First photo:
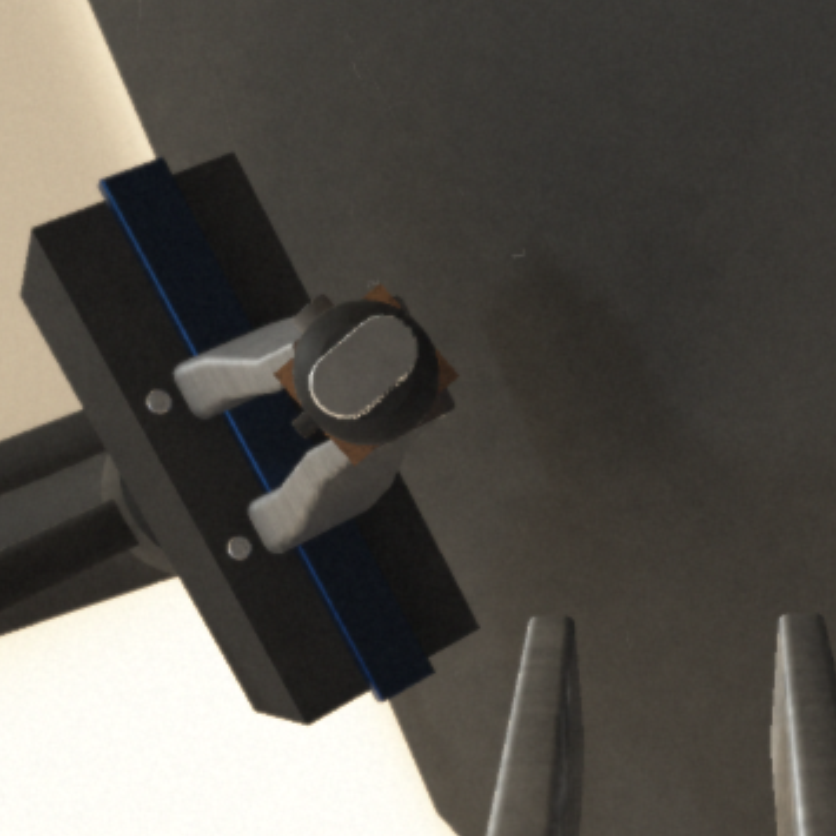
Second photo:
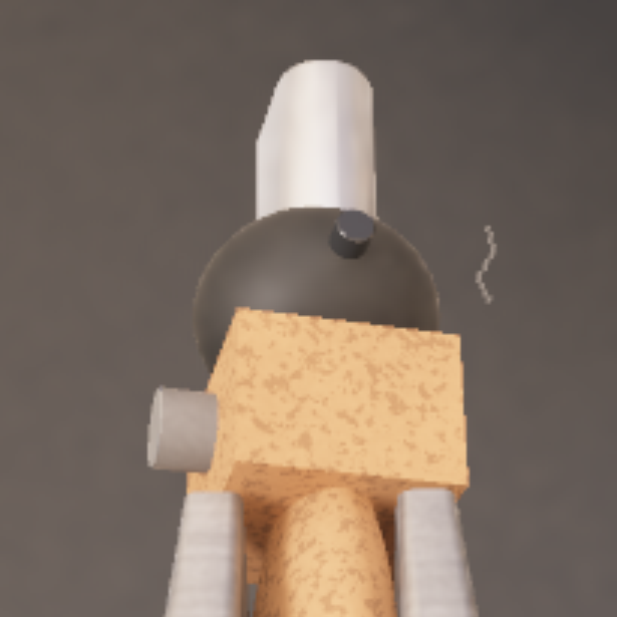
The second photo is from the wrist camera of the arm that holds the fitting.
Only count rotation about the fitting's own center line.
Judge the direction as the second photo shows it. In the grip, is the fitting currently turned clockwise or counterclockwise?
Clockwise

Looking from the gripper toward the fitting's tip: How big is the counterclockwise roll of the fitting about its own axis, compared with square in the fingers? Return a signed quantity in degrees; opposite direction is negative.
-14

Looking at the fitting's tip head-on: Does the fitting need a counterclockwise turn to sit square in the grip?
No
